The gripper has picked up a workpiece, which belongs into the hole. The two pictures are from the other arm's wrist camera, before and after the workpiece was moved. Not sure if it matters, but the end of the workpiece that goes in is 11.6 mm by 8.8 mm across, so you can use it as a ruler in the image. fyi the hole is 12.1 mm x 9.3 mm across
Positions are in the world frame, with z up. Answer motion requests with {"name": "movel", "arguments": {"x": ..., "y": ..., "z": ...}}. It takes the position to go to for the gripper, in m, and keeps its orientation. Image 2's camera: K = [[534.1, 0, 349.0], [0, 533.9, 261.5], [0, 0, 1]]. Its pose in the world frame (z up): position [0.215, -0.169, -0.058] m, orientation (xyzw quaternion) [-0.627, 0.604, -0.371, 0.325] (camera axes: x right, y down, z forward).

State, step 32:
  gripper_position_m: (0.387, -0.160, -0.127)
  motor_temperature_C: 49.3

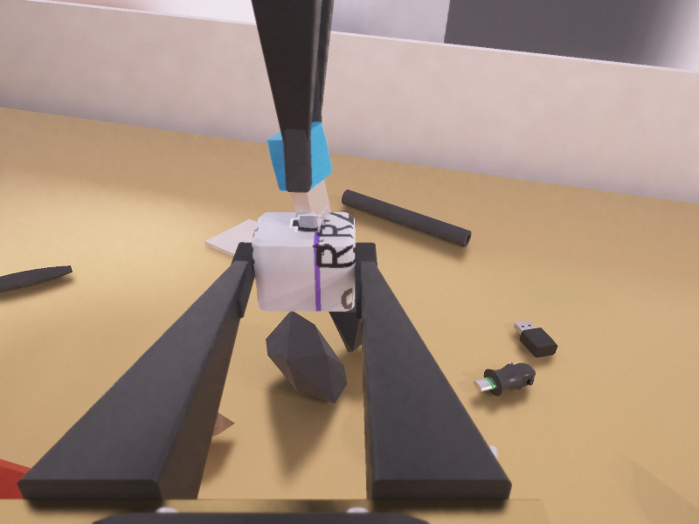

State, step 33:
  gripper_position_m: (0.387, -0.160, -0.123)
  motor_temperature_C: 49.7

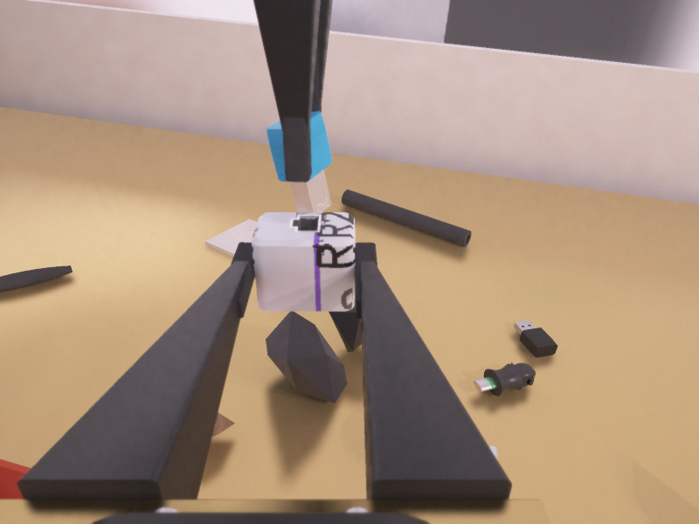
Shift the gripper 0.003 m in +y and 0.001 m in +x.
{"name": "movel", "arguments": {"x": 0.388, "y": -0.157, "z": -0.123}}
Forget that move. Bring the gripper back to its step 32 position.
{"name": "movel", "arguments": {"x": 0.387, "y": -0.160, "z": -0.127}}
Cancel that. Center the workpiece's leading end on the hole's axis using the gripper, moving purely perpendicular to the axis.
{"name": "movel", "arguments": {"x": 0.388, "y": -0.157, "z": -0.123}}
